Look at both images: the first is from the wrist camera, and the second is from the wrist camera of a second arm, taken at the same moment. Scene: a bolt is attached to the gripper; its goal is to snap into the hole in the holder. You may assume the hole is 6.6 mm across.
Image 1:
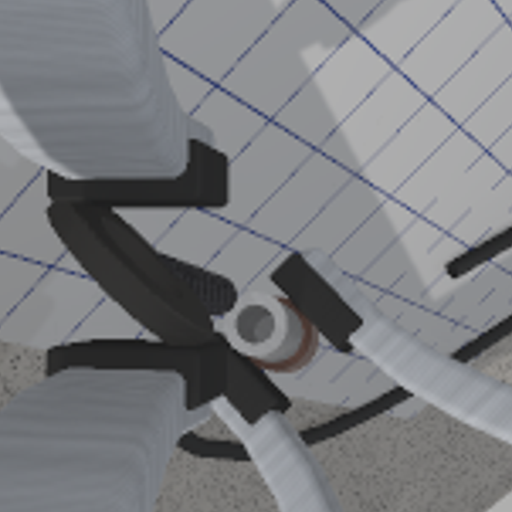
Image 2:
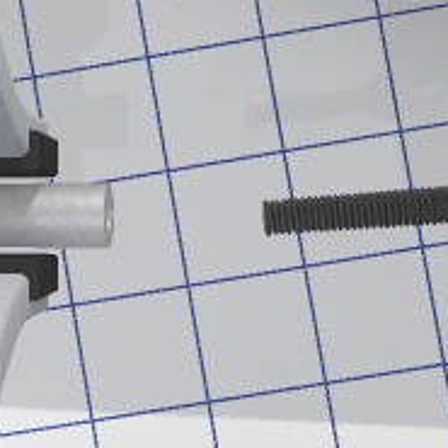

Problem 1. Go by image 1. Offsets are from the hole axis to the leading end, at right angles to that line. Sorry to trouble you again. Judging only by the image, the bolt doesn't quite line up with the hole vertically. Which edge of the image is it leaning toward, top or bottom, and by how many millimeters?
Top, 2.3 mm

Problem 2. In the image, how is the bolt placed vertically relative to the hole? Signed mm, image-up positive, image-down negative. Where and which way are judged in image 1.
+2.3 mm

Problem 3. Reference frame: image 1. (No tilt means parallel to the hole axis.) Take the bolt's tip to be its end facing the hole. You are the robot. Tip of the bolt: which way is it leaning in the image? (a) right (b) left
a

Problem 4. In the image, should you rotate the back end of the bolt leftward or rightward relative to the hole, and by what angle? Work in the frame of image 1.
Rightward, 6°
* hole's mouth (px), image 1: [255, 324]
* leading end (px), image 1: [218, 296]
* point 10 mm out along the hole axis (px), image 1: [245, 319]
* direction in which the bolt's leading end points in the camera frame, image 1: [0.35, 0.09, 0.93]
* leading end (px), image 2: [264, 218]
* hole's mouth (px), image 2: [109, 215]
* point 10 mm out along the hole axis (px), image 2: [171, 215]
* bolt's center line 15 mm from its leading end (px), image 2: [365, 210]
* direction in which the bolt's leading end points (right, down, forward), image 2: [-0.98, 0.08, 0.21]
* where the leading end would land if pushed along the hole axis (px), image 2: [111, 217]
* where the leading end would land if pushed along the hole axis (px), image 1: [246, 310]

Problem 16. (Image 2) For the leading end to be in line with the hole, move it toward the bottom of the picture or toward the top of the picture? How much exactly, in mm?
0.4 mm up
